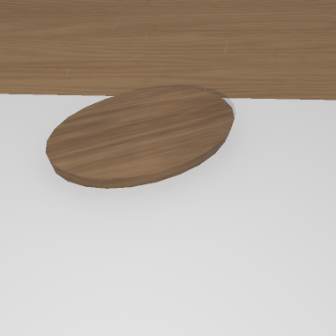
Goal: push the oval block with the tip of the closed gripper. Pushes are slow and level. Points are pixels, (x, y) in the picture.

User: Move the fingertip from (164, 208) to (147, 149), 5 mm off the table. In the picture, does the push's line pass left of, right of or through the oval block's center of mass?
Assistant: Through it

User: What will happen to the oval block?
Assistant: It slides along with almost no turn.
